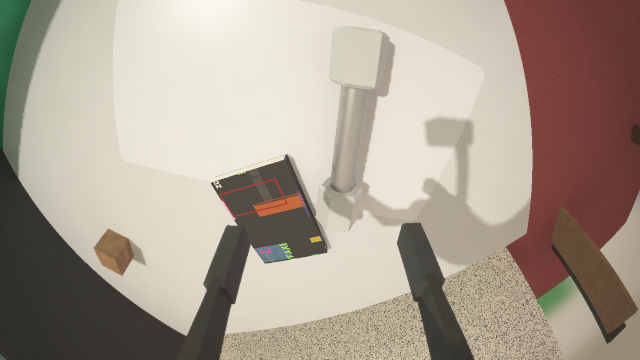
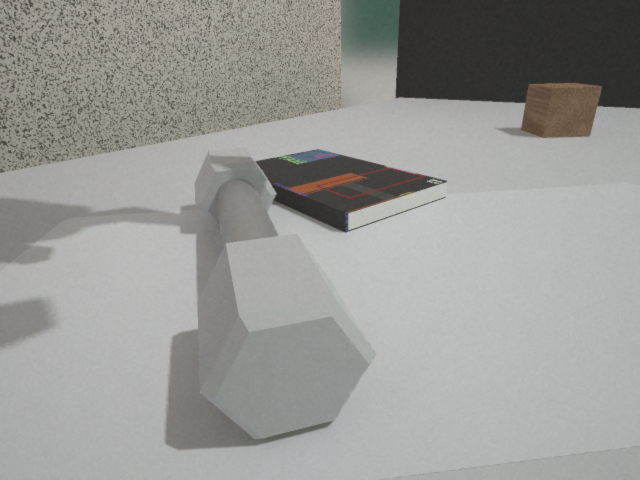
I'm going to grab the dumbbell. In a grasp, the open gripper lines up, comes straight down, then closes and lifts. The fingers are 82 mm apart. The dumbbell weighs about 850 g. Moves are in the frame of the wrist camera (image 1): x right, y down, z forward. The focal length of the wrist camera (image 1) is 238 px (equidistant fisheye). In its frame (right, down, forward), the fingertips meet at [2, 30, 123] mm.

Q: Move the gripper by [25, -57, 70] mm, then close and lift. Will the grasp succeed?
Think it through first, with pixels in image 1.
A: Open fingertips: [302, 147] and [399, 146]
Their height above the table: 39 mm
Way in: clear.
Between the pads: nothing. They close 7 mm short of it.
Answer: No
